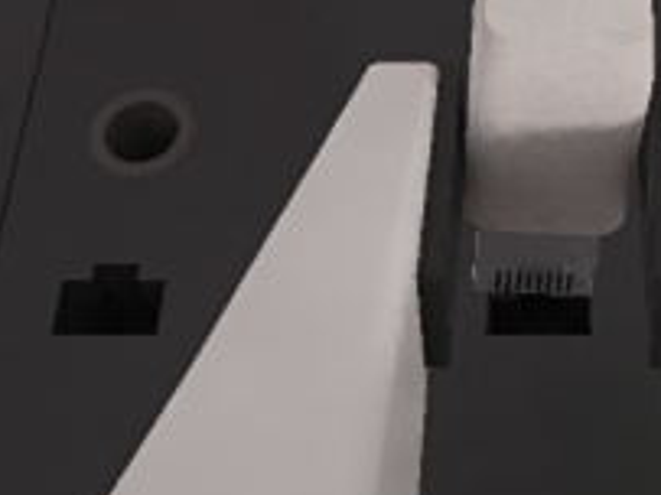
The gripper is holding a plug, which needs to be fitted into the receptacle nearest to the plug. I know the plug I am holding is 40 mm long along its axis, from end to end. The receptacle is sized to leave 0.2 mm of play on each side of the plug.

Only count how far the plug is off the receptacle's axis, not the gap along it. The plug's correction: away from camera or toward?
Away from the camera.

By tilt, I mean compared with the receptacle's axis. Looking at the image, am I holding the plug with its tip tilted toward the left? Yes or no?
Yes

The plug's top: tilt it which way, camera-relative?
Toward the camera.
